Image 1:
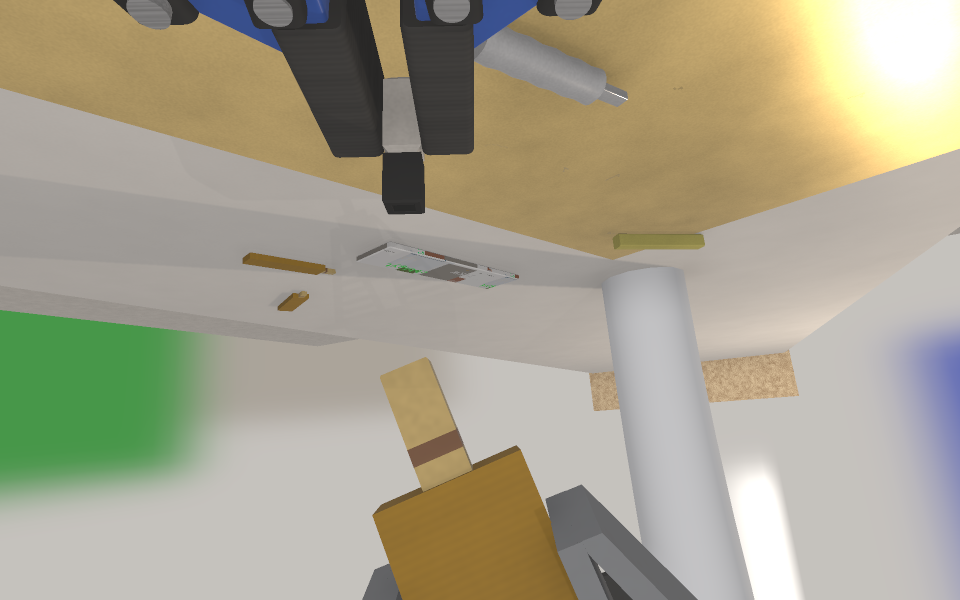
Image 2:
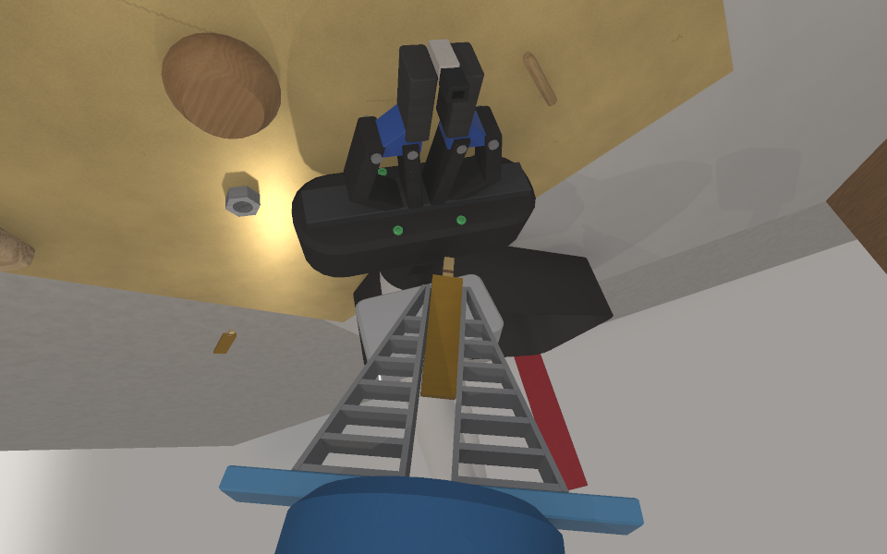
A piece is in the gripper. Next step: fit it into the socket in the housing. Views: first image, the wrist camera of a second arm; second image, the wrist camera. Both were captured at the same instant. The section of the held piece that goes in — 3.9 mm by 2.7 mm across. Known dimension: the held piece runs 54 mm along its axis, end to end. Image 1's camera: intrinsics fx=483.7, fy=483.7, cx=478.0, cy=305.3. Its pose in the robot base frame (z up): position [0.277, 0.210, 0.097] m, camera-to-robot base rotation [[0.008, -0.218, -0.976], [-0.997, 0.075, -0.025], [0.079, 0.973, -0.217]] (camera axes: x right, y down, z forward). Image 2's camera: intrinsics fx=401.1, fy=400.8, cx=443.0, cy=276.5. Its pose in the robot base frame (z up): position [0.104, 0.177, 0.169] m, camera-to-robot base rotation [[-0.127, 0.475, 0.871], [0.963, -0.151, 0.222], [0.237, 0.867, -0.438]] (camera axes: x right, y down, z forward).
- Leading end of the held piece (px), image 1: x=405, y=367
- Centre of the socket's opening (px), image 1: x=404, y=208
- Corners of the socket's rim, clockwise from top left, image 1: x=391, y=205, x=414, y=205, x=416, y=211, x=394, y=212
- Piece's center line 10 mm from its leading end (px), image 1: x=453, y=490
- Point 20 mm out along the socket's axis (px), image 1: x=404, y=311
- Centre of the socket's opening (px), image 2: x=458, y=95
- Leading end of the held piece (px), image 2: x=449, y=259
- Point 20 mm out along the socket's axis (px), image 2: x=477, y=137
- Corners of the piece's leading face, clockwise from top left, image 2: x=444, y=256, x=454, y=257, x=453, y=261, x=443, y=260
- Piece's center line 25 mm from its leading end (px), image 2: x=444, y=316
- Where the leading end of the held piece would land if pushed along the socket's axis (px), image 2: x=426, y=192
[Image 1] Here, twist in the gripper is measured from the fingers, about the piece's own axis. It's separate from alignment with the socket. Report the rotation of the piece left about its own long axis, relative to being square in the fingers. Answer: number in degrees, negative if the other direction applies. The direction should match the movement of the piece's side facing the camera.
-8
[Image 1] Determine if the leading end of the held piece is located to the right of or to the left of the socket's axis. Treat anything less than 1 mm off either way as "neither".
neither
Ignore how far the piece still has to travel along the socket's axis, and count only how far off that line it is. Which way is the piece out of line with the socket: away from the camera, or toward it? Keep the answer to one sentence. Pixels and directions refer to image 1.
It is out of line toward the camera.
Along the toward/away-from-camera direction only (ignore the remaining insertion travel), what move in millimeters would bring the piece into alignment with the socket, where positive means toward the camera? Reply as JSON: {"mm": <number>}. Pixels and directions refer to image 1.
{"mm": -48.1}
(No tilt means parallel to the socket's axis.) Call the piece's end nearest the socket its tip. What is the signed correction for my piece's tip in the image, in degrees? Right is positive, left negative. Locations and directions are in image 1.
21°
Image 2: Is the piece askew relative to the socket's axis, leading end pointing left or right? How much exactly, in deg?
18° right
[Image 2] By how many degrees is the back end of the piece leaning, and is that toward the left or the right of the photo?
18°, toward the left.
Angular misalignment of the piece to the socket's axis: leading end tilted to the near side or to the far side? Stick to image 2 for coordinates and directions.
Far side
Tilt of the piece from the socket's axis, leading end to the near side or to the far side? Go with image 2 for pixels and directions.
Far side
